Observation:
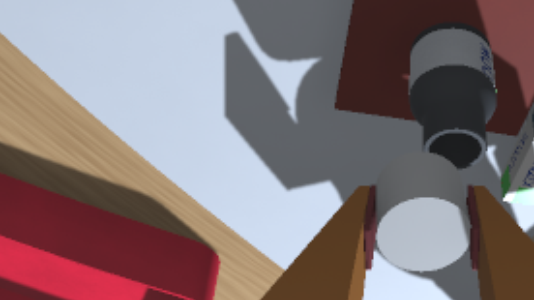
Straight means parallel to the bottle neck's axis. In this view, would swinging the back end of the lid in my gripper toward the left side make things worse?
No
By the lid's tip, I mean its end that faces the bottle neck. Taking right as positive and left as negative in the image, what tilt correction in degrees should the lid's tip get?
4°
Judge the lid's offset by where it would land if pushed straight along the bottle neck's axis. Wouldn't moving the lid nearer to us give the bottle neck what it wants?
No
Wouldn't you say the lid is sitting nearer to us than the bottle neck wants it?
Yes
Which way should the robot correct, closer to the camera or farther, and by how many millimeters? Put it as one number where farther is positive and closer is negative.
+1.7 mm
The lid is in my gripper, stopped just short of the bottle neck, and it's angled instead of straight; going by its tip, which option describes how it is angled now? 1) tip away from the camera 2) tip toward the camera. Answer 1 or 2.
1
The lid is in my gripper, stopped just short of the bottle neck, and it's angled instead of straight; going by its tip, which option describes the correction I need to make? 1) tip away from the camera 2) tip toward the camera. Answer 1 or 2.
2
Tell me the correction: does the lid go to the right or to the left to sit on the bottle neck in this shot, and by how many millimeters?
To the right, 12.0 millimeters
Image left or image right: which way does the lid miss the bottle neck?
Image left
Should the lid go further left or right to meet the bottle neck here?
right
